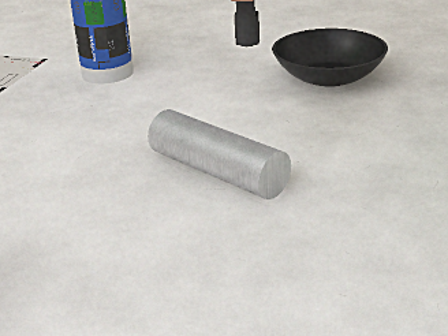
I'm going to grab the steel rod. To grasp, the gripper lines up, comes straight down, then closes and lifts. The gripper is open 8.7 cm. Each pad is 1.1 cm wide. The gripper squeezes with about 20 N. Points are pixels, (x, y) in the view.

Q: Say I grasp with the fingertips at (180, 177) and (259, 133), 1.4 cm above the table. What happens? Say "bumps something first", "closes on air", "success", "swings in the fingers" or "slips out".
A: success
